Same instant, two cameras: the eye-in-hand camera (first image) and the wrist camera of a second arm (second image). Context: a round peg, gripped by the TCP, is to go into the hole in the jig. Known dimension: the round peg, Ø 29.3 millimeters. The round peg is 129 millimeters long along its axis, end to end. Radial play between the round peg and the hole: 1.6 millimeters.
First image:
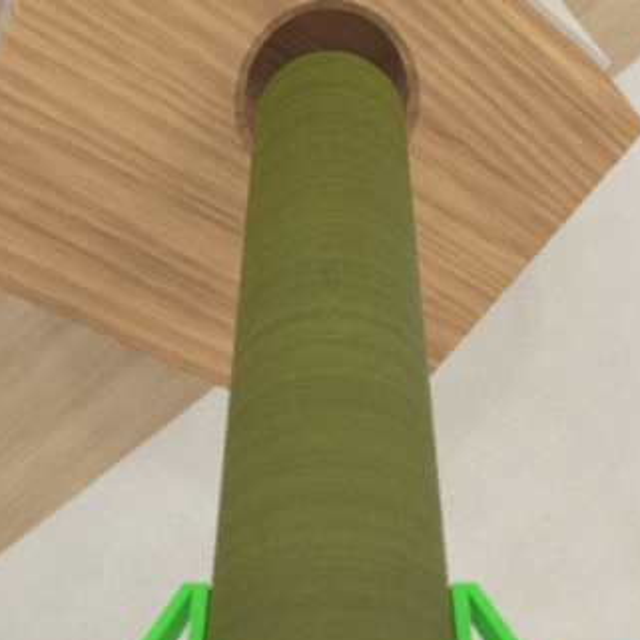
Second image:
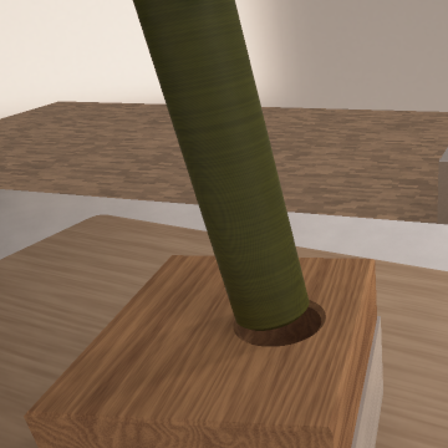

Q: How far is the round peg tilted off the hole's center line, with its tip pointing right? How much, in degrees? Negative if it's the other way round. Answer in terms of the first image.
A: 7.0
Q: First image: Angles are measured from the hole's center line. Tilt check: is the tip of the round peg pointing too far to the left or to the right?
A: right
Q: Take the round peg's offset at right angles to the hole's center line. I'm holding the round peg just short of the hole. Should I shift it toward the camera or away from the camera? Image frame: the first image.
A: I should shift it toward the camera.
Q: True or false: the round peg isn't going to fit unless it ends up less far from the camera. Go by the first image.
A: True
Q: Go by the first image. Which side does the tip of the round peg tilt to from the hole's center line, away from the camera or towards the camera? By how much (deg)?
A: Towards, 3.5 deg
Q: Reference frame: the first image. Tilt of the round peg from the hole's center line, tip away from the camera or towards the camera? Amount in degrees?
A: Towards, 3.5 deg
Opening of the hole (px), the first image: (328, 107)
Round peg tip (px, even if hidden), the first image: (329, 127)
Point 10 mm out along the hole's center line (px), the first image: (333, 130)
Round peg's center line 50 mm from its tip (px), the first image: (330, 289)
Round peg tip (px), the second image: (273, 313)
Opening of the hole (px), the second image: (279, 320)
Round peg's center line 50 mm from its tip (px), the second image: (238, 191)
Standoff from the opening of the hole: 3.6 mm
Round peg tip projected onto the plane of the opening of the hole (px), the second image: (274, 321)
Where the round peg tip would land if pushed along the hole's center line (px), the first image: (328, 119)
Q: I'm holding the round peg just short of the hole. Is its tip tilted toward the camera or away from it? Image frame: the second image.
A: Toward the camera.
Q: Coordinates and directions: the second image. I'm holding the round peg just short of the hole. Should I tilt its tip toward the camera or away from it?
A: Away from the camera.
